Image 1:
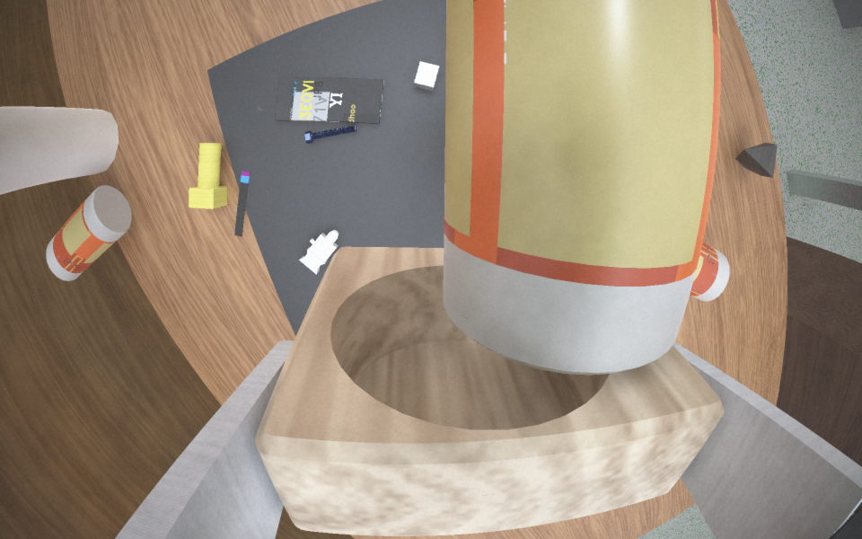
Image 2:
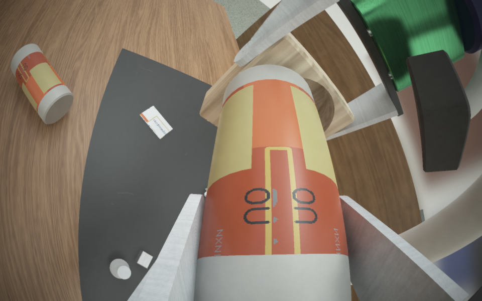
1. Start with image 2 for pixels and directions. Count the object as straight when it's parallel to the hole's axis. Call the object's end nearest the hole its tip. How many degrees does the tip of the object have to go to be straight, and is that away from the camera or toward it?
3°, away from the camera
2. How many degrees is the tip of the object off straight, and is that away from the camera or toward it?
3°, toward the camera
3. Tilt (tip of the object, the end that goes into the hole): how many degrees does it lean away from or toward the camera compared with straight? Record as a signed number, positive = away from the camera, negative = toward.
-3°
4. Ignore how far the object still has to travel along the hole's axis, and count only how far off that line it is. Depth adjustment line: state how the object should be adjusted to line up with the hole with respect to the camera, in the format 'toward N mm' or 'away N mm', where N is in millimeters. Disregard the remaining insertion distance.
away 16 mm
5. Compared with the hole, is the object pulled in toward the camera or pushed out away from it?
Pulled in
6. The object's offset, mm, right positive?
-14 mm
